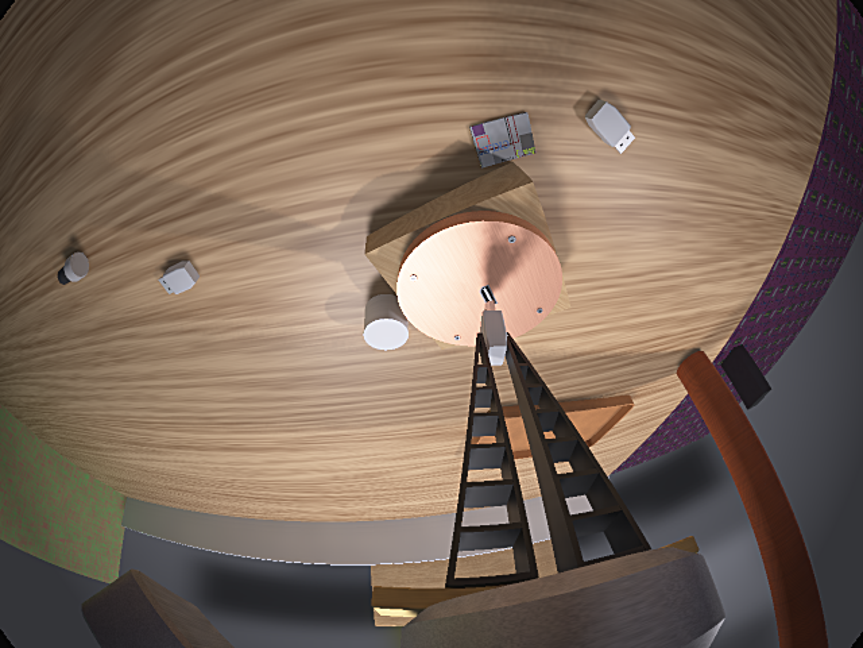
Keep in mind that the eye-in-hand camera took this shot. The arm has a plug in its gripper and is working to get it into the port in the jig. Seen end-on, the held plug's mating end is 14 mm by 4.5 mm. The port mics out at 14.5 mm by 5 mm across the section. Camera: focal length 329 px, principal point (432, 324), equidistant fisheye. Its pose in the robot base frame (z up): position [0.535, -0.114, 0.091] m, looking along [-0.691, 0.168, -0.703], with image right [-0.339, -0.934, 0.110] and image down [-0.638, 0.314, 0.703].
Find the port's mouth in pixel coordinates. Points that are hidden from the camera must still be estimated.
(488, 296)
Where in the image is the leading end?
(488, 310)
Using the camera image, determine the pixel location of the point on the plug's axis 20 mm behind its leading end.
(493, 338)
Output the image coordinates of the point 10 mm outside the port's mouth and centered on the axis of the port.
(490, 308)
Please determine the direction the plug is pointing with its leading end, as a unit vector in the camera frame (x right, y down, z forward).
[-0.01, -0.72, 0.69]
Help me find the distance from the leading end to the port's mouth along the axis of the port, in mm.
10.6
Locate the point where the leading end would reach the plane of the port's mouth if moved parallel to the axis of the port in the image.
(486, 296)
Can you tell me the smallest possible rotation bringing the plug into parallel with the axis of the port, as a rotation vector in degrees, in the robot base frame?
[-1, -2, 0]
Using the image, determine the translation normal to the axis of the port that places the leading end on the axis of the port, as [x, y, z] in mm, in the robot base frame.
[-0.1, -1.1, 0.1]
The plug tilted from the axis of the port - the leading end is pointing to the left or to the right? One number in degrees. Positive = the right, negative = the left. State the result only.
-1
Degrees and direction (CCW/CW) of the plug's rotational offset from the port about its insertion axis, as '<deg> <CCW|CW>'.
26 CW
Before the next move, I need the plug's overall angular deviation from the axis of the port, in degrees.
2
